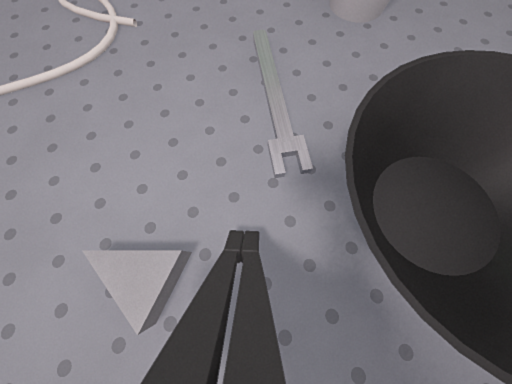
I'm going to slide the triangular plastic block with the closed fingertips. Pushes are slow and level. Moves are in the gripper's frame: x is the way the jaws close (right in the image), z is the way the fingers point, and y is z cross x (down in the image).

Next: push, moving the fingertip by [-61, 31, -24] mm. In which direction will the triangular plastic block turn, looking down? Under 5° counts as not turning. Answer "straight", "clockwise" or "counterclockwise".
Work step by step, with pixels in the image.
The push goes from [244, 236] to [139, 298].
In the image, it goes mostly left.
The center of mass is at [143, 275].
The push's line passes below the center of mass.
Pushing left, below the center of mass, turns it clockwise.
Answer: clockwise
